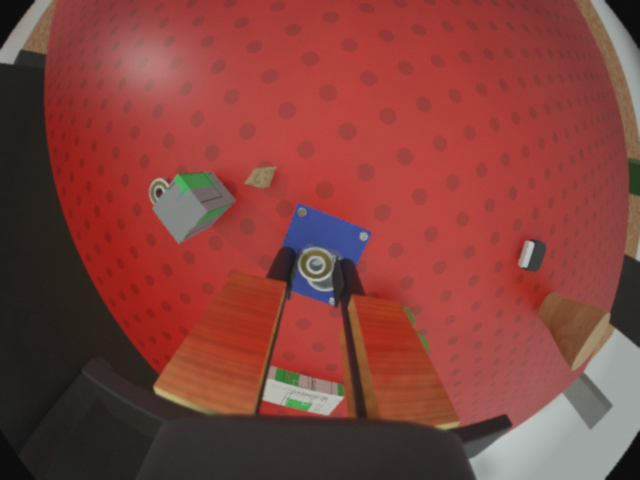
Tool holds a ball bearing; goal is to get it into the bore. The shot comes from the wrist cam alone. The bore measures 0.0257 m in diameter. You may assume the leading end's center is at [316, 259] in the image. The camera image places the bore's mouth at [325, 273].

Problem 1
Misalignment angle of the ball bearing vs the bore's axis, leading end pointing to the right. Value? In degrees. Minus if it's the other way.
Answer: 1

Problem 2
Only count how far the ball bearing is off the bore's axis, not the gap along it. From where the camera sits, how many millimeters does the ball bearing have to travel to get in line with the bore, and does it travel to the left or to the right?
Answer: 7 mm, to the right

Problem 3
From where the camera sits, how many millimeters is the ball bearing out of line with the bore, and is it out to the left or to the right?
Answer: 7 mm, to the left

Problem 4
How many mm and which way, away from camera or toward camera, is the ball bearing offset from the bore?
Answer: 12 mm toward the camera.

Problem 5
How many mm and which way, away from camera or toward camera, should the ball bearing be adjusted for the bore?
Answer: 12 mm away from the camera.

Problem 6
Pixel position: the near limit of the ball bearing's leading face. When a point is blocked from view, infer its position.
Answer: [316, 242]

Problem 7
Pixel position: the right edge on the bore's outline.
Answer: [342, 273]

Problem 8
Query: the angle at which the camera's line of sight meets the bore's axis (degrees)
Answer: 25

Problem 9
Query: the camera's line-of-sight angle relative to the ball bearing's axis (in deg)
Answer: 22

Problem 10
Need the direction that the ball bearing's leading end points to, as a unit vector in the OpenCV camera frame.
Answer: [0.04, -0.28, 0.96]
